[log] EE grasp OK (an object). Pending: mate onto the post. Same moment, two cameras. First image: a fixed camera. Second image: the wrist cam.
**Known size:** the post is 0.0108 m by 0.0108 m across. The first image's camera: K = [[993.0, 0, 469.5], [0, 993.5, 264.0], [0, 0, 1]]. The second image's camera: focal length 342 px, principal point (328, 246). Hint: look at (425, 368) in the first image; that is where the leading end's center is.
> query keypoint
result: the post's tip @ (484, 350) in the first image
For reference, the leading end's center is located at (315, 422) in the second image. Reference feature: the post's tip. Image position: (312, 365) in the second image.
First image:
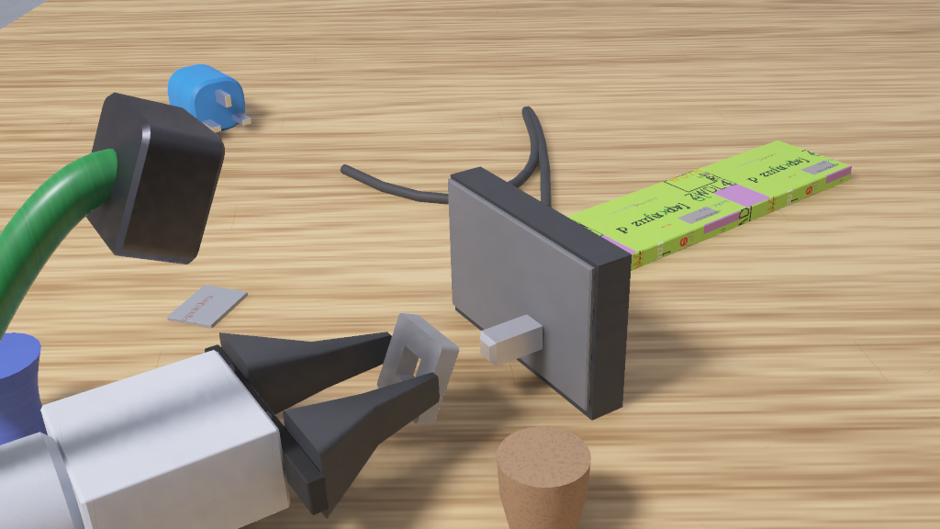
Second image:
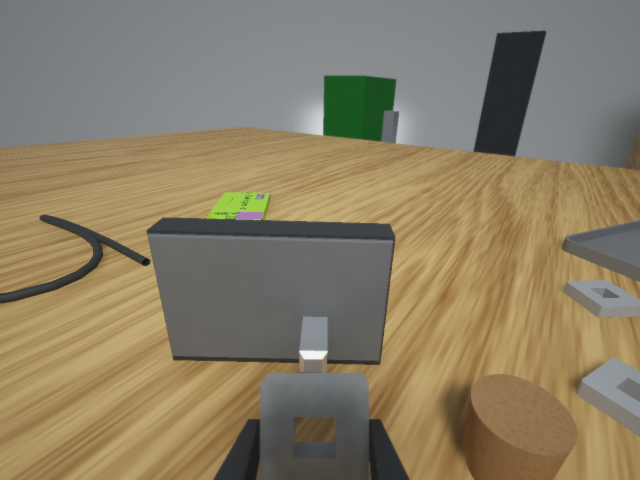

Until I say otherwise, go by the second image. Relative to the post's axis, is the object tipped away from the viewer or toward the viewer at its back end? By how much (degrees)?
Toward, 24 deg

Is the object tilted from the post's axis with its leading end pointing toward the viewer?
No

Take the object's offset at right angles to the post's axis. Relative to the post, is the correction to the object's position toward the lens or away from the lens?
Away from the lens

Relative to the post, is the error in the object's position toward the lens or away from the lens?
Toward the lens
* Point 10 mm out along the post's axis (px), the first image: (462, 358)
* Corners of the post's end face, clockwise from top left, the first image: (479, 338), (489, 346), (489, 361), (480, 353)
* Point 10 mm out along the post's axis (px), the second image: (311, 386)
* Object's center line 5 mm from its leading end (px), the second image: (314, 431)
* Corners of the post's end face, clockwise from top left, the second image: (304, 358), (322, 359), (321, 372), (304, 372)
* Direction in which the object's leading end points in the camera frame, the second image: [-0.01, -0.01, 1.00]
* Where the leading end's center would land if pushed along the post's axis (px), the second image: (317, 359)
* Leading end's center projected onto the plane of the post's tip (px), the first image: (487, 345)

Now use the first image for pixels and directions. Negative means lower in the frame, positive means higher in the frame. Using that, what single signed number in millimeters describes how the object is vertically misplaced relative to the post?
+1 mm
